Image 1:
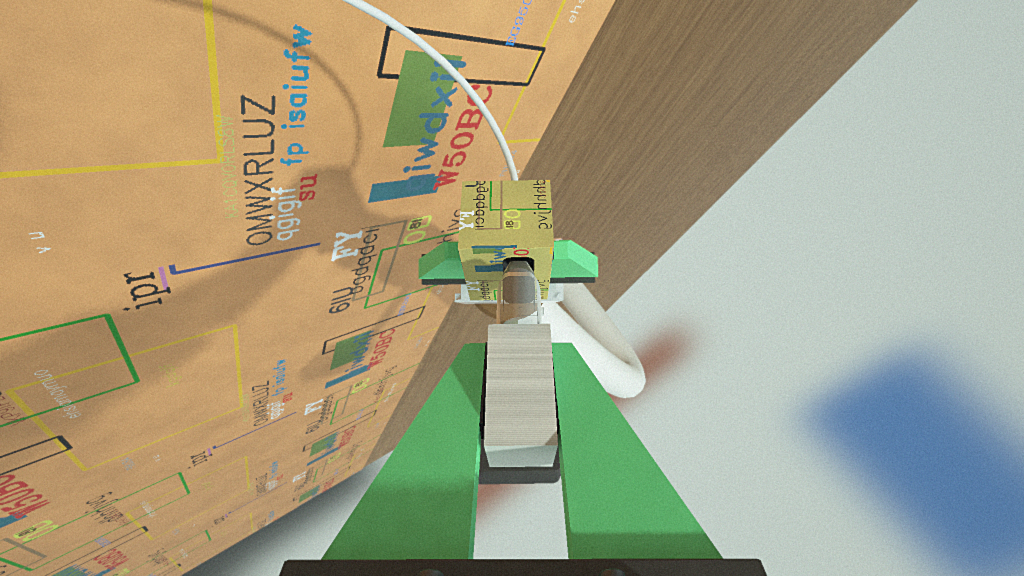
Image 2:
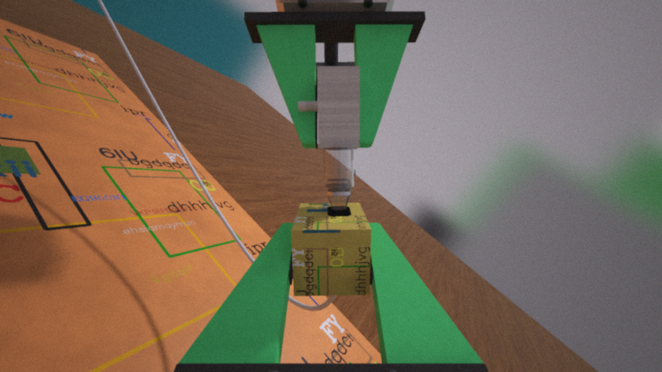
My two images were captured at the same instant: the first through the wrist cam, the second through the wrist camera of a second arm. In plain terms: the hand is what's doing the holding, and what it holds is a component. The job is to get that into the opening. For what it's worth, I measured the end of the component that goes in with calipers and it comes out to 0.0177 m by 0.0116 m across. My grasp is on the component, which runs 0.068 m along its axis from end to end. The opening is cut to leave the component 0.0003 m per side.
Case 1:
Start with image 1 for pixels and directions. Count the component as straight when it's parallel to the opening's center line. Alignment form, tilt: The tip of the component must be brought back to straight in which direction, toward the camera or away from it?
The tip must be brought back 7° toward the camera.

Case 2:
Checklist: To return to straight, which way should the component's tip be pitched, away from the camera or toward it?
The tip should be pitched 7° toward the camera.

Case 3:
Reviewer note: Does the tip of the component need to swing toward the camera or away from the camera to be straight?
The tip needs to swing 7° toward the camera.

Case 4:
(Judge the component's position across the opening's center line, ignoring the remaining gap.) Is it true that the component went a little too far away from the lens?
No
